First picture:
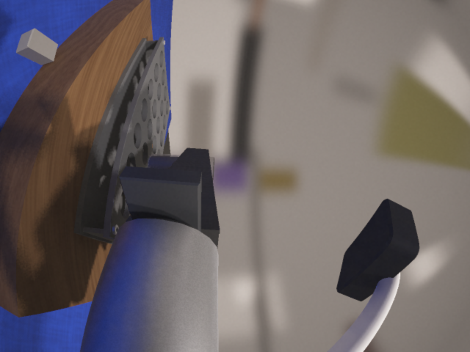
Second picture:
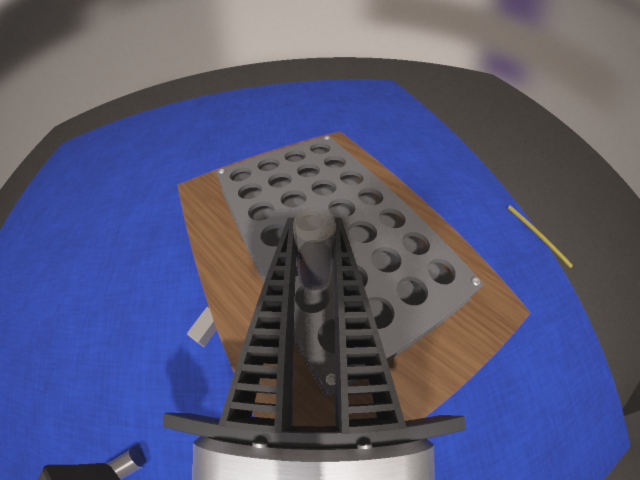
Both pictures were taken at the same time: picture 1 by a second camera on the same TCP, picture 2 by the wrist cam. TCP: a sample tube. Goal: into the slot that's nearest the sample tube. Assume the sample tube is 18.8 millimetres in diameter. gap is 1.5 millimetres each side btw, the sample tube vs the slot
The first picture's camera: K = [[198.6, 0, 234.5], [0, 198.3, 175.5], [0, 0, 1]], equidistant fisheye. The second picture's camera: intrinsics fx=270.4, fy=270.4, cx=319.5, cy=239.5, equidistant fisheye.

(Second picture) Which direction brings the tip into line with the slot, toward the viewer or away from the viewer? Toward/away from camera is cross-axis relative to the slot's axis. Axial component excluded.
toward
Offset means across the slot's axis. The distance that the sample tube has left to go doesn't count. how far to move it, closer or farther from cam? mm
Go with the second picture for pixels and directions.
closer, 4.4 mm
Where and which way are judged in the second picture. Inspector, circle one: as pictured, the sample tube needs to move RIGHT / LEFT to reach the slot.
Left
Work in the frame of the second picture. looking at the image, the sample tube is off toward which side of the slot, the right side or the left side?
the right side
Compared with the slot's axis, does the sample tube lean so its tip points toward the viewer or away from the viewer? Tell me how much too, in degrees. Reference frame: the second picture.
away, 2°
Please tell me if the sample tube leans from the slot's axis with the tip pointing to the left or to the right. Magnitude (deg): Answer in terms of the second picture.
left, 1°
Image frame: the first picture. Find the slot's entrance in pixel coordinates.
(131, 166)
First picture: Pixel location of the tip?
(150, 165)
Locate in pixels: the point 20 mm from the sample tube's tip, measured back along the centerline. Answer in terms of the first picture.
(174, 167)
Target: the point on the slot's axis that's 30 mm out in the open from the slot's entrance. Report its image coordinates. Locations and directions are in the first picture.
(168, 167)
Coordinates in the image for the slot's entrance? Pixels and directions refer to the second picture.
(312, 297)
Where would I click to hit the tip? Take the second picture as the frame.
(314, 279)
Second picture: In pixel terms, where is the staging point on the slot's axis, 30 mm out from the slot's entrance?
(310, 271)
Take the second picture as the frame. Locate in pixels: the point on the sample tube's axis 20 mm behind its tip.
(314, 261)
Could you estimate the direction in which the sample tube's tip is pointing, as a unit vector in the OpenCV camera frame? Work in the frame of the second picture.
[-0.01, 0.60, 0.80]
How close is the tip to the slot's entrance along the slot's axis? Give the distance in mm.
14.1 mm
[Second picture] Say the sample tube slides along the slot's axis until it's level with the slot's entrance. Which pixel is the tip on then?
(315, 290)
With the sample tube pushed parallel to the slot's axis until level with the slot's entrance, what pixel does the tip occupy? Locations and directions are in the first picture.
(133, 165)
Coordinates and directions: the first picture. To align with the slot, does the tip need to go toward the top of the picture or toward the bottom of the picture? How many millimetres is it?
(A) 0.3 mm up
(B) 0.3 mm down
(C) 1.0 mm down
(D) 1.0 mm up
C
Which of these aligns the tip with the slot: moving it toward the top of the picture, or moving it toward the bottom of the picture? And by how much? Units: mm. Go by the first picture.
down, 1.0 mm
